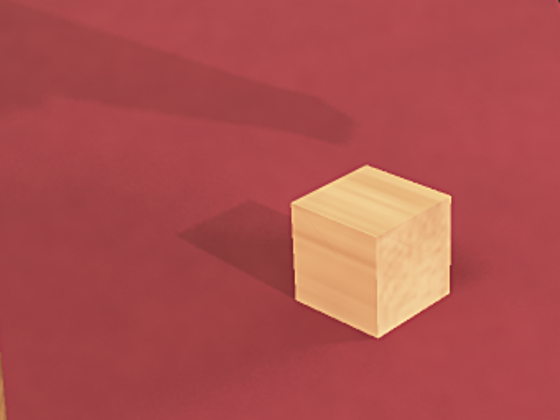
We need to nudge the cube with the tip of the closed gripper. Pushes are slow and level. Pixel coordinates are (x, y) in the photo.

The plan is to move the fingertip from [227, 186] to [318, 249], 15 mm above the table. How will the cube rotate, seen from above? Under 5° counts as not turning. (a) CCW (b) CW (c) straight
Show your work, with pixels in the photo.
In the photo, it goes mostly right.
The center of mass is at [372, 249]. Projected to the push's height, it's at [371, 231].
The push's line passes below the center of mass.
Pushing right, below the center of mass, turns it counterclockwise.
Answer: a
